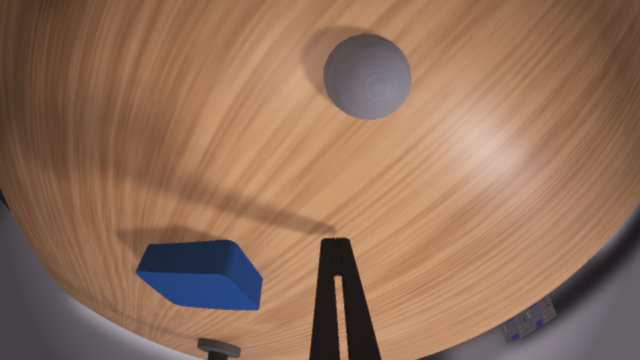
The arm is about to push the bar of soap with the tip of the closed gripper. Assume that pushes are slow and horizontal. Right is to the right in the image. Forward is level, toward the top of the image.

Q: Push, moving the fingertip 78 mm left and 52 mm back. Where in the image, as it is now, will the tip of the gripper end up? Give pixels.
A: (231, 279)

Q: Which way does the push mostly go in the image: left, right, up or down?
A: left

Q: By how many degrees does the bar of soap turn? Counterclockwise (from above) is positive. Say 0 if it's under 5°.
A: -17
